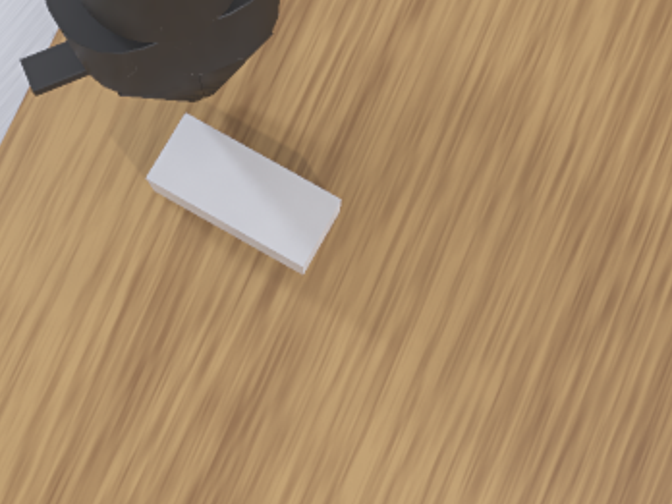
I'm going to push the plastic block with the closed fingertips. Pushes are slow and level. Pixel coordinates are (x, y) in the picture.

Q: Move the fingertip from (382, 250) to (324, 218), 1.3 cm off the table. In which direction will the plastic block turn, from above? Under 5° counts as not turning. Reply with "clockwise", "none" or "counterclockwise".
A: none
